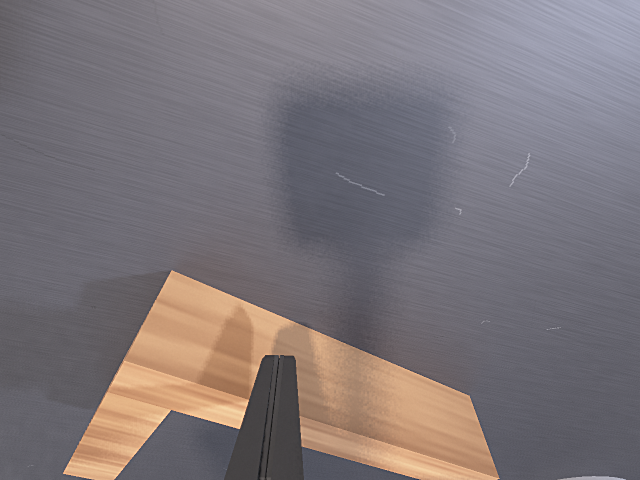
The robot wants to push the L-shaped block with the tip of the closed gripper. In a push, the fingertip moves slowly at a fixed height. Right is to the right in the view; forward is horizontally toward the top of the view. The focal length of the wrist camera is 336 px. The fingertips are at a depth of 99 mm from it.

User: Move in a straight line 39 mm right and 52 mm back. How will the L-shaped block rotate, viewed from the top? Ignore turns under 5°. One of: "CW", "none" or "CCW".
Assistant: CW
